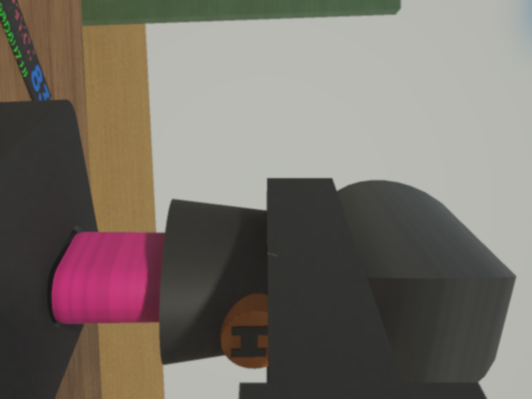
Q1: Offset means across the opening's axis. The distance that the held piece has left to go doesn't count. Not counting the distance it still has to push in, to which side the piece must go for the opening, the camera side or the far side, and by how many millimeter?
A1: To the far side, 5.1 mm.

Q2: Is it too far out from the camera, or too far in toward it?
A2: Too far in toward the camera, 5.1 mm.

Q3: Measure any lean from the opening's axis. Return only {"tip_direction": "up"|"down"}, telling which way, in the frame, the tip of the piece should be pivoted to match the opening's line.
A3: {"tip_direction": "down"}

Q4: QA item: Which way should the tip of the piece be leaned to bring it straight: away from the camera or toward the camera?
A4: The tip should be leaned 4° away from the camera.

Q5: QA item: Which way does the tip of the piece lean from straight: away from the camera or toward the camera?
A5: The tip leans 4° toward the camera.
